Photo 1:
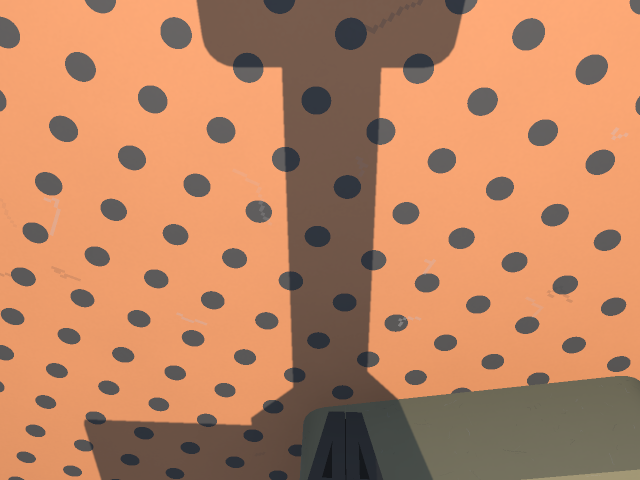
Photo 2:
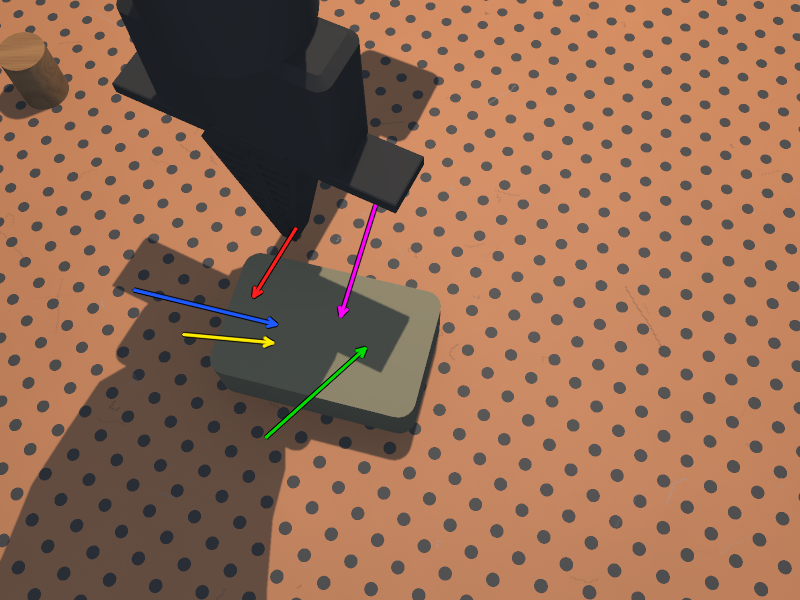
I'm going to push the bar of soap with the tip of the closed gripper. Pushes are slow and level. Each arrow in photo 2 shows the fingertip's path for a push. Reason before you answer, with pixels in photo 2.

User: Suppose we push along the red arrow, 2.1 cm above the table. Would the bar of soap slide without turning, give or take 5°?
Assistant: Center of mass: (329, 342)
Path: (295, 228) to (253, 296)
Looking along the push, its line passes 3.8 cm right of the center of mass.
Pushing on the right turns it counterclockwise.
Answer: No
